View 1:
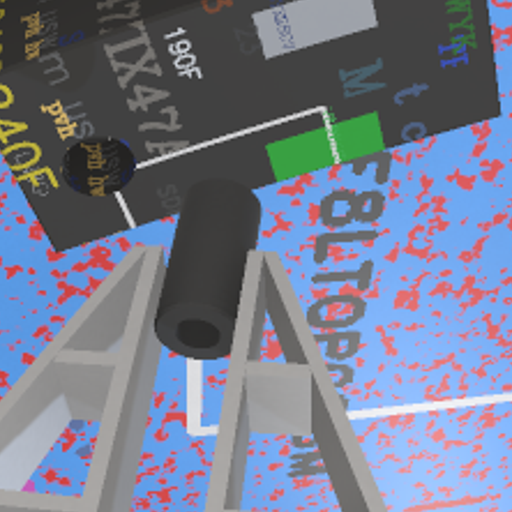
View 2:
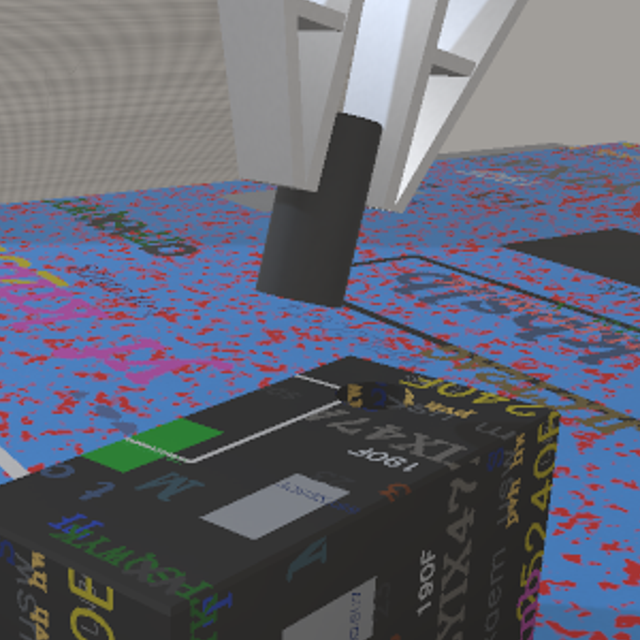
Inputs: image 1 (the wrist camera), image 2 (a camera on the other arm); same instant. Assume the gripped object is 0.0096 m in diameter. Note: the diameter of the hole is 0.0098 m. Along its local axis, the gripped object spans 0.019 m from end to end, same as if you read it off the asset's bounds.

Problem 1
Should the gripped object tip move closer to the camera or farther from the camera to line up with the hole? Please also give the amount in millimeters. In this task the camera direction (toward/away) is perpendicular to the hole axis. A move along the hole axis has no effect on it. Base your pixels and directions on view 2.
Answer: Farther, 11.3 mm
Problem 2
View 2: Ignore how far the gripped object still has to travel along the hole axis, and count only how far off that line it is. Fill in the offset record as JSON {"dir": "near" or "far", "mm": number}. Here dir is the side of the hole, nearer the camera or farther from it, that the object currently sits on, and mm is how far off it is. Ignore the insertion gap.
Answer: {"dir": "near", "mm": 11.3}
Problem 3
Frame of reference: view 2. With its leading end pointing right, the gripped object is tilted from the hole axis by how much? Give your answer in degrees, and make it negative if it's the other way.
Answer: -10
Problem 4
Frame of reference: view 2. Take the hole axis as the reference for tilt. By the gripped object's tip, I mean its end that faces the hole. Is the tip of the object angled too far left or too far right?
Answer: Too far left
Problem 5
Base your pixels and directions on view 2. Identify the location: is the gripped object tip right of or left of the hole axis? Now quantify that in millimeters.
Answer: Left, 9.3 mm
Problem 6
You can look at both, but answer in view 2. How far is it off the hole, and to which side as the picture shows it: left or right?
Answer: 9.3 mm to the left
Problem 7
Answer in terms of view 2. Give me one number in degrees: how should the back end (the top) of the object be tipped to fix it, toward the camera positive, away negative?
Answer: +13°
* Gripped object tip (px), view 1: (221, 208)
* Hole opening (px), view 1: (98, 167)
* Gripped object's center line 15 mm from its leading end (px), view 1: (203, 302)
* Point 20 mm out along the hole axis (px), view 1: (107, 270)
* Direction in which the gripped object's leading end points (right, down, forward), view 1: [0.09, -0.78, 0.62]
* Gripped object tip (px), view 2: (298, 299)
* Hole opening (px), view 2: (376, 395)
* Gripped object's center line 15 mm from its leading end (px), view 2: (329, 159)
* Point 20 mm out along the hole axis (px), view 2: (386, 230)
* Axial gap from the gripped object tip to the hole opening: 14.7 mm
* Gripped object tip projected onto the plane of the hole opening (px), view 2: (294, 425)
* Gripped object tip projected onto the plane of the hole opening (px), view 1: (206, 136)
